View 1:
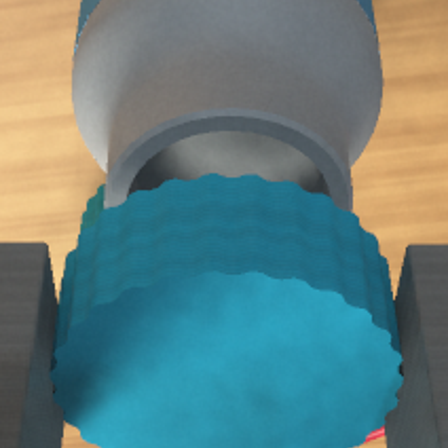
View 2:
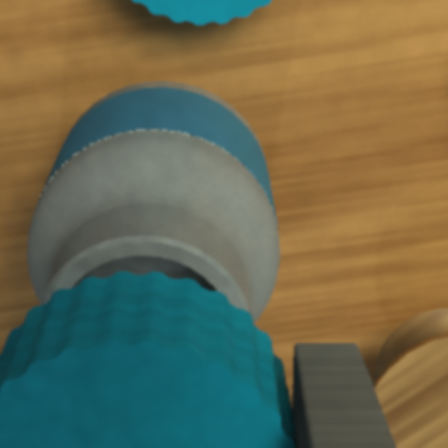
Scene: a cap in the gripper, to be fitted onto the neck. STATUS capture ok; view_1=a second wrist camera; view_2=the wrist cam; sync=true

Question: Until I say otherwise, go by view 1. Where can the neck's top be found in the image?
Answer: (228, 211)

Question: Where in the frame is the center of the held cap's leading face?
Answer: (225, 296)

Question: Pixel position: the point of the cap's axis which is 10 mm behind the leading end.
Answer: (225, 364)

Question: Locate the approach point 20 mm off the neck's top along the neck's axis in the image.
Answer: (230, 336)

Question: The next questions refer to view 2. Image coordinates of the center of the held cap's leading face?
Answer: (140, 403)

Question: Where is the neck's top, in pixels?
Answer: (144, 334)

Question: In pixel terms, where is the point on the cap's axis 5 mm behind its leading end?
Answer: (136, 432)

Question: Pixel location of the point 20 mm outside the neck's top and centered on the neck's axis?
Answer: (131, 438)

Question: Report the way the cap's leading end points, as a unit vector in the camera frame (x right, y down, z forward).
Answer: [0.00, -0.26, 0.97]

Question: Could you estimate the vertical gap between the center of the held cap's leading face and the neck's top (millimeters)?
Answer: 14.1 mm

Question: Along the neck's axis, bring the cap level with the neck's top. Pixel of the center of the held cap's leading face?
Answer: (147, 335)

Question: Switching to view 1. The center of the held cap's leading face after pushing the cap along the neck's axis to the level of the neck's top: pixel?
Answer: (224, 210)

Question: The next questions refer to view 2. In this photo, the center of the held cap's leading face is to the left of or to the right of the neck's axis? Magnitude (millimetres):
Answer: Right, 0.5 mm
